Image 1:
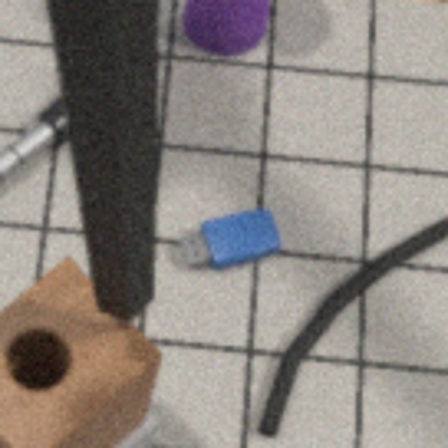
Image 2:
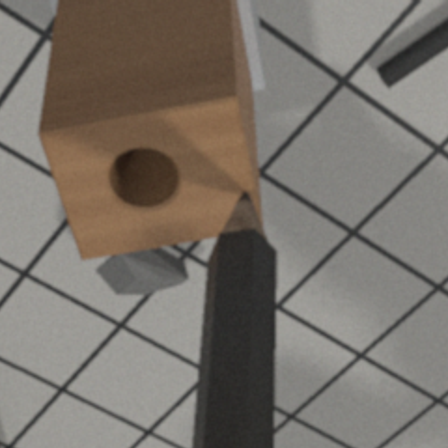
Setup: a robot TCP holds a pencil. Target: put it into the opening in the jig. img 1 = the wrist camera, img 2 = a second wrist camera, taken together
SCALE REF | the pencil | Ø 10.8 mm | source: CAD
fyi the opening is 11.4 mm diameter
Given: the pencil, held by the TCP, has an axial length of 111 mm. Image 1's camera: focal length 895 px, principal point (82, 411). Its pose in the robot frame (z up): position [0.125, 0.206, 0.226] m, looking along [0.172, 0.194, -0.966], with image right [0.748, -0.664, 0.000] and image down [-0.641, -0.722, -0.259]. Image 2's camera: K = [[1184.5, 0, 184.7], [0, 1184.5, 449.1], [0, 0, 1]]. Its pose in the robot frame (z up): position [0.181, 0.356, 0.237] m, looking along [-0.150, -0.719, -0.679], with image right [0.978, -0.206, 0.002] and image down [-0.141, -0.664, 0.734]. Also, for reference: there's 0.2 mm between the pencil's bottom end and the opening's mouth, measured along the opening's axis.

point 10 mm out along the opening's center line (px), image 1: (35, 340)
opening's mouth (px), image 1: (38, 359)
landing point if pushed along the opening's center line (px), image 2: (245, 193)
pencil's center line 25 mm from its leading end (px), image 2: (240, 288)
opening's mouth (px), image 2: (143, 180)
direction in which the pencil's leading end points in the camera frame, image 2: [0.06, -0.71, 0.70]
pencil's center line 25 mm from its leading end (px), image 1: (121, 269)
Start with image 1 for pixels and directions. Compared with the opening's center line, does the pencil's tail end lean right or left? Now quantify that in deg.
4 deg left
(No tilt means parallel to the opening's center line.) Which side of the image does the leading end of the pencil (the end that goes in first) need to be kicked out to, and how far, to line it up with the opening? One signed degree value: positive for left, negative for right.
4°
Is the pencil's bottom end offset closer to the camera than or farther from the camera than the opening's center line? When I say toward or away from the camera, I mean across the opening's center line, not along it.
farther
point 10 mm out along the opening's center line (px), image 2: (142, 217)
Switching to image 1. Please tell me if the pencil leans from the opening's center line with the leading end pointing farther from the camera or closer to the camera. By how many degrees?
0 deg
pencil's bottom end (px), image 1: (125, 326)
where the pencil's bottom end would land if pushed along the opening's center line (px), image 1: (125, 327)
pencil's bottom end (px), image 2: (245, 193)
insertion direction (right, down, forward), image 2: [0.00, -0.73, 0.68]
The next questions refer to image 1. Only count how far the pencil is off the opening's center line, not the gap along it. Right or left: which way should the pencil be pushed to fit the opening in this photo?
It should be pushed to the left.
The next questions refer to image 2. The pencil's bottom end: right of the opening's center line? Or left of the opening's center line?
right
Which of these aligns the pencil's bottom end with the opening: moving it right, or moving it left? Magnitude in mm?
16.4 mm left
